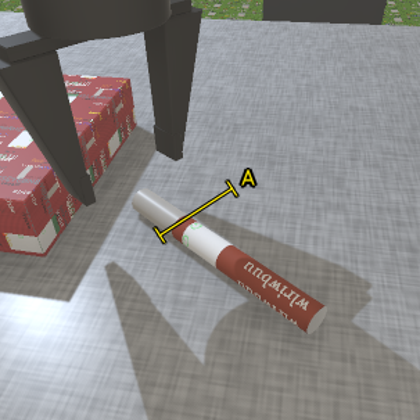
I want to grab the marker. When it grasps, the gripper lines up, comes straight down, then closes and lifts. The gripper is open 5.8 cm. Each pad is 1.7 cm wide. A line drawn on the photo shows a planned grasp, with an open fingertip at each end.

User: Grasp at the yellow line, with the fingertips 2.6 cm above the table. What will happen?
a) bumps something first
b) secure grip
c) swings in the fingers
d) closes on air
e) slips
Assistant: d
